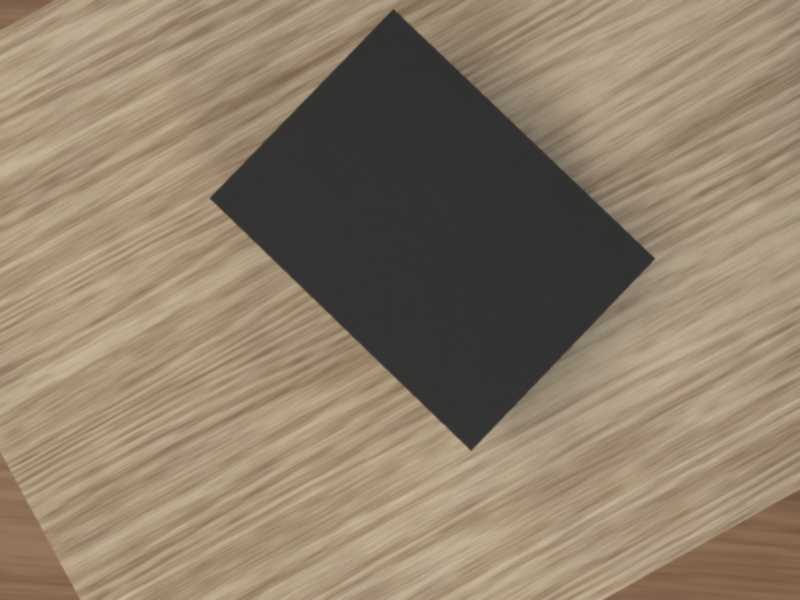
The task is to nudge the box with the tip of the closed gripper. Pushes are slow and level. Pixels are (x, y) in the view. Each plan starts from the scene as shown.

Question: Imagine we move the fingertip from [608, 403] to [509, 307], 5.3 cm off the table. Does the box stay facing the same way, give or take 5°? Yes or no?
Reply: Yes

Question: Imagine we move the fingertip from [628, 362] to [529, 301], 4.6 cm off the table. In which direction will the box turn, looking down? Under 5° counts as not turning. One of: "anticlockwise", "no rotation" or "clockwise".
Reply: no rotation

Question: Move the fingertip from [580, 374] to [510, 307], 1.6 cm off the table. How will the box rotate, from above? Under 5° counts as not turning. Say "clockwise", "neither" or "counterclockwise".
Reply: neither

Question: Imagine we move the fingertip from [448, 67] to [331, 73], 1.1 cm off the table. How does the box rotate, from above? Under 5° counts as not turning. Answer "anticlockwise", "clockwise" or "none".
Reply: anticlockwise

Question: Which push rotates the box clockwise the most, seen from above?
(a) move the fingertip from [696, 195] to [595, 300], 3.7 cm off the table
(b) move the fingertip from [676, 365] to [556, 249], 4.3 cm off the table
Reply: (a)

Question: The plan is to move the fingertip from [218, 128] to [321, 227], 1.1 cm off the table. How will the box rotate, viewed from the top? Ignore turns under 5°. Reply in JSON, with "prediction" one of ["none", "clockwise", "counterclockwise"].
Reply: {"prediction": "counterclockwise"}
